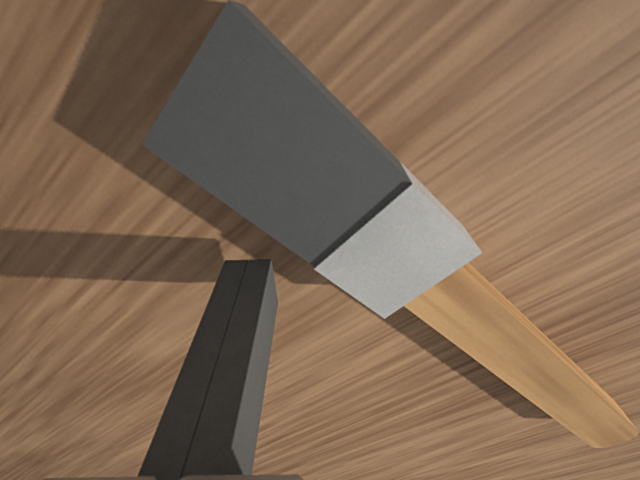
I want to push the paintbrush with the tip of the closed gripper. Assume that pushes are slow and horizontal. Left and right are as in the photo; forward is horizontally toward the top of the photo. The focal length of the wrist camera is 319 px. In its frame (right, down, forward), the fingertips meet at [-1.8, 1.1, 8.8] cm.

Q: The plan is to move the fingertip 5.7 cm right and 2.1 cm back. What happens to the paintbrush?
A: It slides along with almost no turn.

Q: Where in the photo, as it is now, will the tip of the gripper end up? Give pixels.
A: [442, 331]
